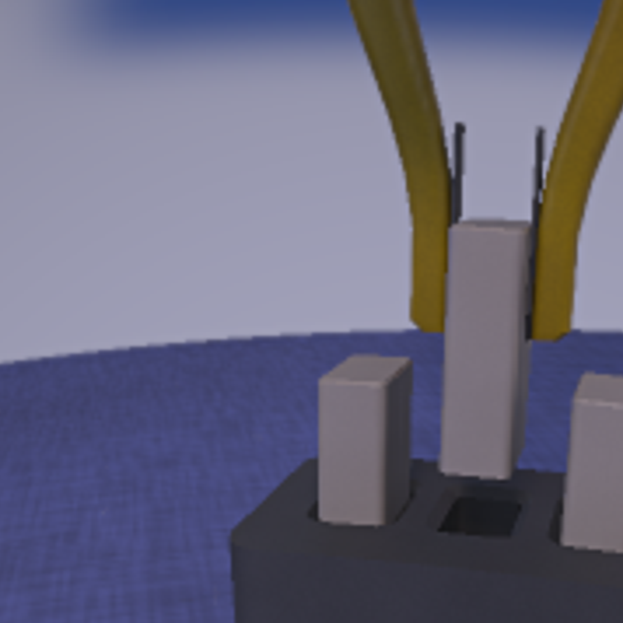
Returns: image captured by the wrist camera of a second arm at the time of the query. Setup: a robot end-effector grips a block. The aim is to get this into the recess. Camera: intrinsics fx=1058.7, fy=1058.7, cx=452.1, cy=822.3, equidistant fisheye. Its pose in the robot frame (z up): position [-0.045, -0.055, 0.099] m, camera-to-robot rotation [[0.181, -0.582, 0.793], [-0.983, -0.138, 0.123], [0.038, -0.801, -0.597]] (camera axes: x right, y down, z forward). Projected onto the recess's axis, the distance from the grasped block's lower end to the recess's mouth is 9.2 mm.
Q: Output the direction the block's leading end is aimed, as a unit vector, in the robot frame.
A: [0.00, 0.00, -1.00]
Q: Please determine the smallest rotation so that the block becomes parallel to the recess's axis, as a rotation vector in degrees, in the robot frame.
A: [0, 0, 0]
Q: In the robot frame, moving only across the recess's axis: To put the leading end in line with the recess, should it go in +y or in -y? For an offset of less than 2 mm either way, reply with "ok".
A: ok
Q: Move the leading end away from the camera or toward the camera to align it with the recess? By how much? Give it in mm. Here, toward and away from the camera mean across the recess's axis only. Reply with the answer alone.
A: Away, 0.2 mm
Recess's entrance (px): [481, 509]
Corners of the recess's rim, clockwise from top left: [457, 486], [524, 492], [507, 534], [433, 527]
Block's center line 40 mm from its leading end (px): [495, 237]
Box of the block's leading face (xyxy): [441, 442, 522, 481]
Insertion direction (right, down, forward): [-0.04, 0.80, 0.60]
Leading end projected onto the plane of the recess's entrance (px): [480, 509]
